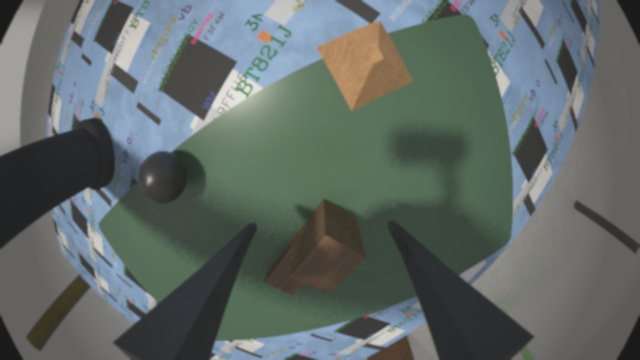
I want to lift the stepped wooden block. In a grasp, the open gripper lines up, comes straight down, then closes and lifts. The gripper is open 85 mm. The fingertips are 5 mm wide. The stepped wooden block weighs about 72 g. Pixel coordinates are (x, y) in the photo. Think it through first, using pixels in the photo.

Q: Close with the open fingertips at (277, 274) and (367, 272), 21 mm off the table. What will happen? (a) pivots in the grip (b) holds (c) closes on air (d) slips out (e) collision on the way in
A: Way in: clear.
Between the pads: nothing. They close 7 mm short of it.
Answer: c
